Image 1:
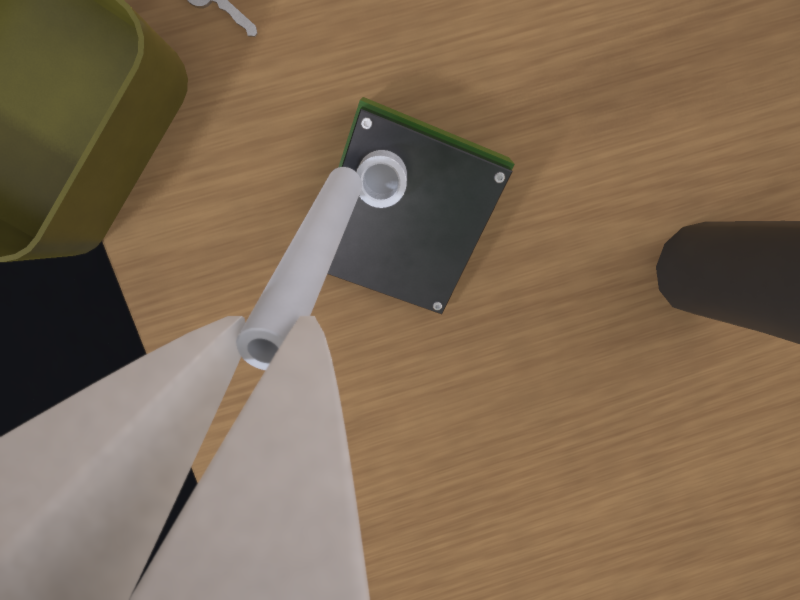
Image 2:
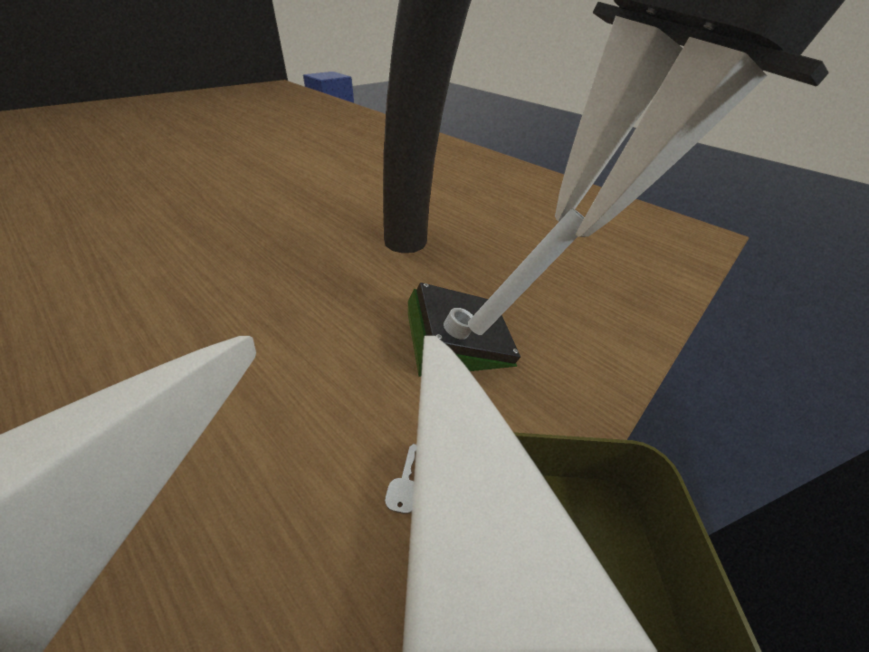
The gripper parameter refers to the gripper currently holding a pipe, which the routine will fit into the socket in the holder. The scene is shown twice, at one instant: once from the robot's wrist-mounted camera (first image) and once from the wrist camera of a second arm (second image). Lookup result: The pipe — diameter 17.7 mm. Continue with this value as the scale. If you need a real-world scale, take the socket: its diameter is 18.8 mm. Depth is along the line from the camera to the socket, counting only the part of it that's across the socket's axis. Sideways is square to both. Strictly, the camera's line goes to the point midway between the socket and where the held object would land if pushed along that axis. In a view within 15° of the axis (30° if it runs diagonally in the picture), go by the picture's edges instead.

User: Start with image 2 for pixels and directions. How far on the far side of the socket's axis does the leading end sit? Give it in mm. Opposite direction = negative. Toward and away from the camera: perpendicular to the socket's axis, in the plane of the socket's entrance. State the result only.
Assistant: -10.5

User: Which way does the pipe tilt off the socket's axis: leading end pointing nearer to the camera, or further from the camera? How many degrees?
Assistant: Nearer, 5.1 degrees

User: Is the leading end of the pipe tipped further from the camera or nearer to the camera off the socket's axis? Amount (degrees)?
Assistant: Nearer, 5.1 degrees

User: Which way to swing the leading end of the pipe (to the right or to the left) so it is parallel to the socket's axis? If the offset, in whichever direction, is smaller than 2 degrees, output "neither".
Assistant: Right

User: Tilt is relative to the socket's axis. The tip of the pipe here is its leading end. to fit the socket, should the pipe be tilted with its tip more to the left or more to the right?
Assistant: right

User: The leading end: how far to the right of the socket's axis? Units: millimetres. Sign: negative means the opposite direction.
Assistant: +14.7

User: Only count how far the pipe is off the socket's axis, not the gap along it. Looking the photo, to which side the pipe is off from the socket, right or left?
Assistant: Right
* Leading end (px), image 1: (345, 183)
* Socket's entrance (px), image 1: (380, 182)
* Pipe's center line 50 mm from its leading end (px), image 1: (322, 230)
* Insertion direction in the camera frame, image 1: [0.03, -0.47, 0.88]
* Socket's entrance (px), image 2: (463, 317)
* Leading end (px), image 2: (475, 327)
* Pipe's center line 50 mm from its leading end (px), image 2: (511, 289)
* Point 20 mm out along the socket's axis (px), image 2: (473, 301)
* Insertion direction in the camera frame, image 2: [-0.40, 0.70, 0.59]
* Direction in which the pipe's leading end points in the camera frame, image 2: [-0.55, 0.65, 0.52]
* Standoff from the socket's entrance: 4.1 mm
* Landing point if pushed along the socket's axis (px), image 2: (473, 330)
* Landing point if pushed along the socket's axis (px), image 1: (346, 181)

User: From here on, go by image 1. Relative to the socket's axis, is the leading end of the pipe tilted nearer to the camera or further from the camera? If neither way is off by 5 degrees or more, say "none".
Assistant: Nearer

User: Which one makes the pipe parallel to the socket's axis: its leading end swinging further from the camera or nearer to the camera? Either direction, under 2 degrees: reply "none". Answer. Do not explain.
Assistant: Further
